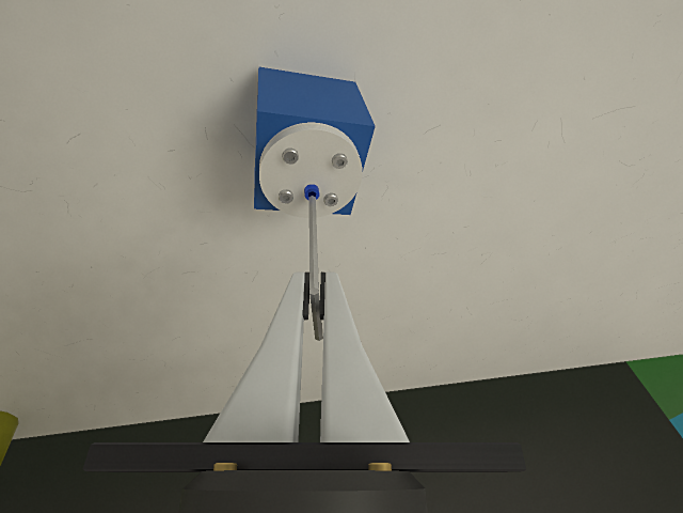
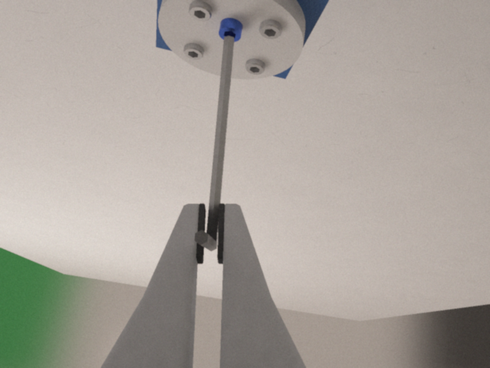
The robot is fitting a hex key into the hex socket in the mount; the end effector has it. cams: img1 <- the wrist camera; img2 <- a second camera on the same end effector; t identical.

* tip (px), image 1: [312, 198]
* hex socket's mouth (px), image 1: [312, 194]
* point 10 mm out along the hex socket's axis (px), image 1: [314, 209]
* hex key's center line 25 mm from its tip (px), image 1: [313, 232]
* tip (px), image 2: [229, 38]
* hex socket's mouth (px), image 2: [229, 34]
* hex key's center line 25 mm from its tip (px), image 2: [221, 121]
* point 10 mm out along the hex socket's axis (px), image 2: [224, 64]
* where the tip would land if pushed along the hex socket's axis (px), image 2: [230, 33]
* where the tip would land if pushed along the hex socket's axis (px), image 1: [312, 196]
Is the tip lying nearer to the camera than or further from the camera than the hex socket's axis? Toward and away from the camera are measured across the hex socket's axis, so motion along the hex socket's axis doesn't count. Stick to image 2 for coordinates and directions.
nearer
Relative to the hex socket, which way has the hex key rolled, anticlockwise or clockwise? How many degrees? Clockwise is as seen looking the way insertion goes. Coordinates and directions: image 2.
Unclear from this view: probably between 9° clockwise and 24° anticlockwise. A closer look or another angle would help.
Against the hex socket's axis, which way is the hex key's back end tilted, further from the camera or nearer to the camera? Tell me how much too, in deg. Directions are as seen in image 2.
7° further
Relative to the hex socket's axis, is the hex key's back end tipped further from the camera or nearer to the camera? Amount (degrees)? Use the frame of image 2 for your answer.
7° further
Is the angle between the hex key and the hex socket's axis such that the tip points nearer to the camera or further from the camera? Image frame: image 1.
further
